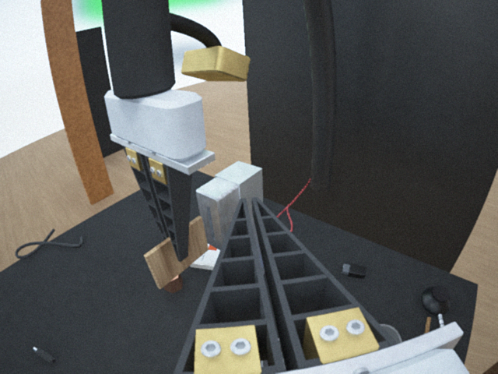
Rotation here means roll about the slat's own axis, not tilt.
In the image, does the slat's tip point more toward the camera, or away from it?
away
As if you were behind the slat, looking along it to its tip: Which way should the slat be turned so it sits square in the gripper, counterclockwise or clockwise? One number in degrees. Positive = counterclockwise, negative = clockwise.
-3
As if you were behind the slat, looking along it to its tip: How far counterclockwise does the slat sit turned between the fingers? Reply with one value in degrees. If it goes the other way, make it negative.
3
